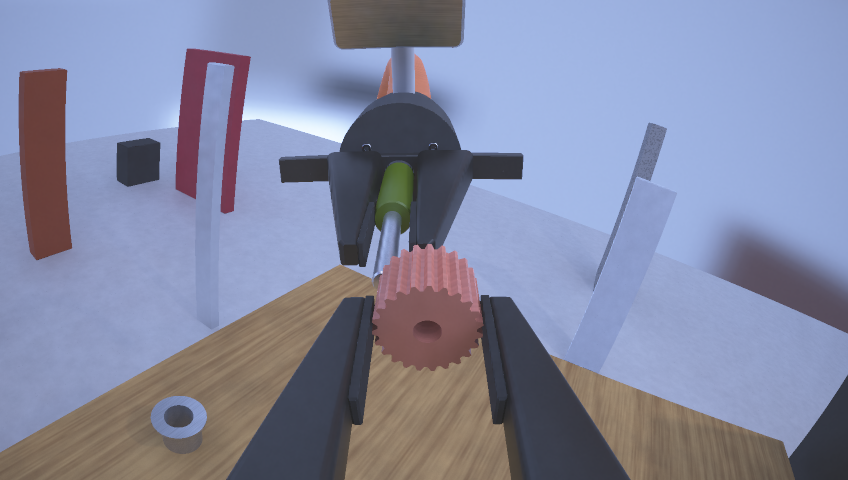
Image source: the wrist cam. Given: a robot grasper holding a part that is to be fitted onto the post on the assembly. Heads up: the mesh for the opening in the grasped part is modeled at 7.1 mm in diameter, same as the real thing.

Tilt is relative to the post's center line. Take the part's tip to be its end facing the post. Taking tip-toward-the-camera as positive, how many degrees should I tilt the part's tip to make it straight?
-3 degrees
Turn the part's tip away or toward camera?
away
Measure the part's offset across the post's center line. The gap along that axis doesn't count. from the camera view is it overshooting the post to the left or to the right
to the right
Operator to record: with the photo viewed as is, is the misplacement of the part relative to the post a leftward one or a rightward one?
Rightward
